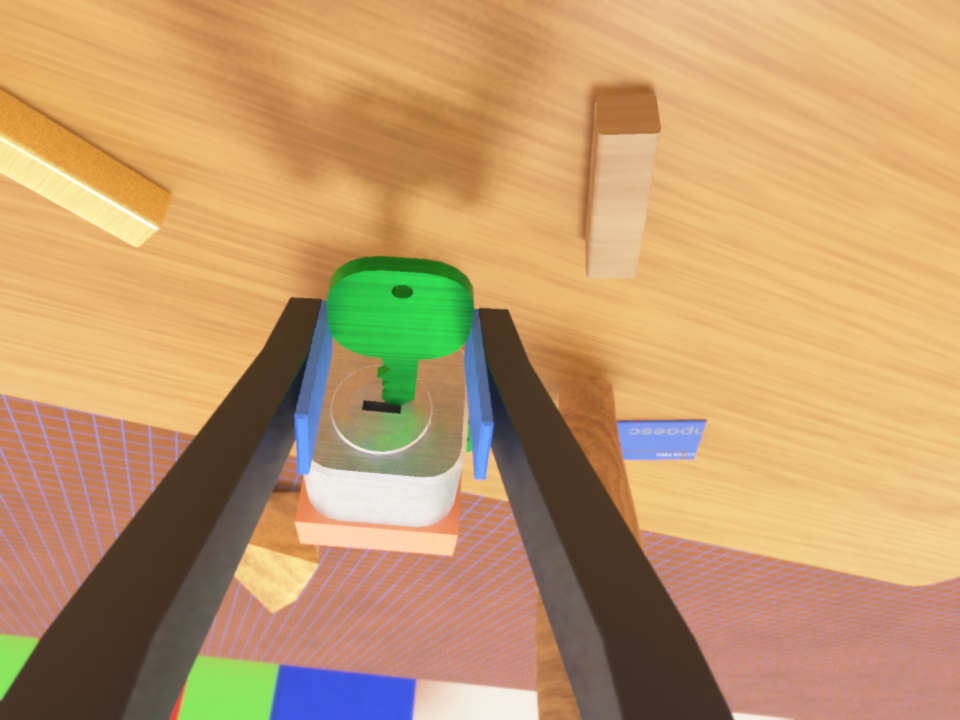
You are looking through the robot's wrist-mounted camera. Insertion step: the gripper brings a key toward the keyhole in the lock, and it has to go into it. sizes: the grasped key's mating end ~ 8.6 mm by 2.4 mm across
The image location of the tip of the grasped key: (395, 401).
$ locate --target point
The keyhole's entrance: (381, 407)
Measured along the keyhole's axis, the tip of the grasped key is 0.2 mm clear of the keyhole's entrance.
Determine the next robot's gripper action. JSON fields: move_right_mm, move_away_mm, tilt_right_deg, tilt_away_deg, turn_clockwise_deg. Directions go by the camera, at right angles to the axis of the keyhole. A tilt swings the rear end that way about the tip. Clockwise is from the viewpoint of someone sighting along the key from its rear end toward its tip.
{"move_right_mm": -3.0, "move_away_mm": -1.6, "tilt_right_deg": -1, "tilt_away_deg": -1, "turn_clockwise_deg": 4}
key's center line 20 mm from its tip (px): (398, 352)
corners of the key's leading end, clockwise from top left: (390, 396), (401, 396), (400, 405), (389, 405)
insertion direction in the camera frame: [-0.12, 0.54, 0.84]
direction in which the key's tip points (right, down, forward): [-0.13, 0.55, 0.82]
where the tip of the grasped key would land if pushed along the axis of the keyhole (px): (395, 401)
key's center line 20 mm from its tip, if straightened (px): (397, 354)
